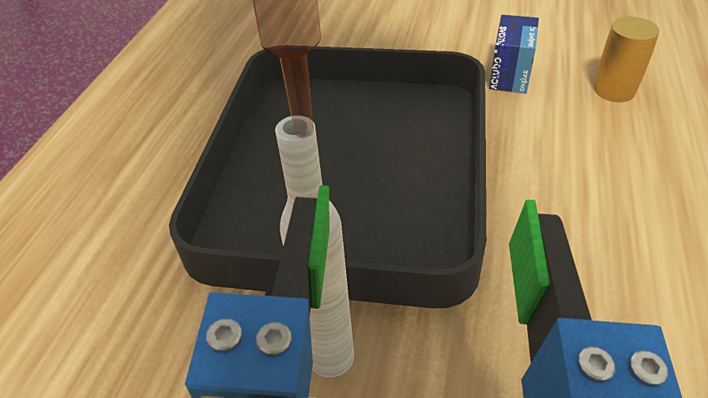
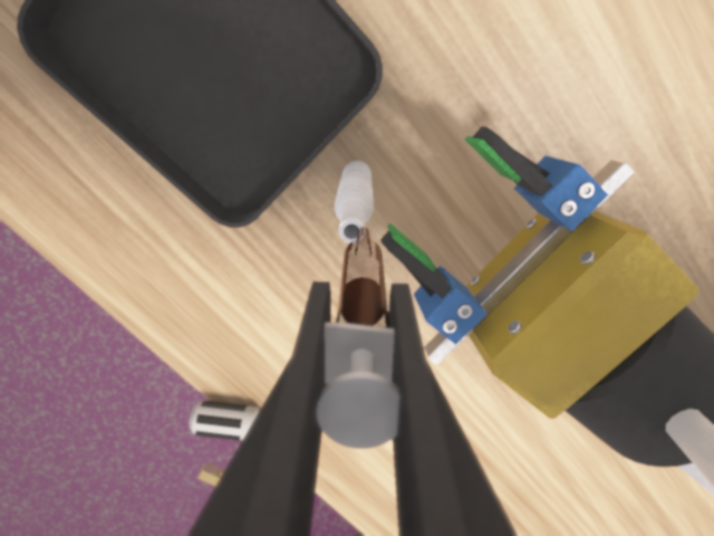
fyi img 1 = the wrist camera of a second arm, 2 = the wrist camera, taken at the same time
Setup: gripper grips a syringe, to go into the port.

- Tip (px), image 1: (304, 131)
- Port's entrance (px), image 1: (294, 126)
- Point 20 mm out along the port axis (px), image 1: (282, 47)
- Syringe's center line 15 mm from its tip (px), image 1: (295, 72)
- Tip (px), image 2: (363, 233)
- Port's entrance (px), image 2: (351, 231)
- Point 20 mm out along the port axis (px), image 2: (349, 251)
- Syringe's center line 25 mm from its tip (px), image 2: (363, 259)
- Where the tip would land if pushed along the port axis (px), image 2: (363, 231)
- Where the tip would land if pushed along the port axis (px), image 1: (304, 136)
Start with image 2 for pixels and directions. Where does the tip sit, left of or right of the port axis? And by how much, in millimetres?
4 mm right
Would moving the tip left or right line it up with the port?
Left
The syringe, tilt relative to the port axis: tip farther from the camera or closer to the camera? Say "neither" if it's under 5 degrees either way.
neither
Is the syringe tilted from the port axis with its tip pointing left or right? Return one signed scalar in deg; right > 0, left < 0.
0
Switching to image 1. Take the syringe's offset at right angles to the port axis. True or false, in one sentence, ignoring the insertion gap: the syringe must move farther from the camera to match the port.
True, it must move farther from the camera.
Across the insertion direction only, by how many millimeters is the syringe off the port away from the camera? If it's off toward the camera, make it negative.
-4 mm
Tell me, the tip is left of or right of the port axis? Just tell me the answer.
Right
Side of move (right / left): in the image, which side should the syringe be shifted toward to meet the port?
Left
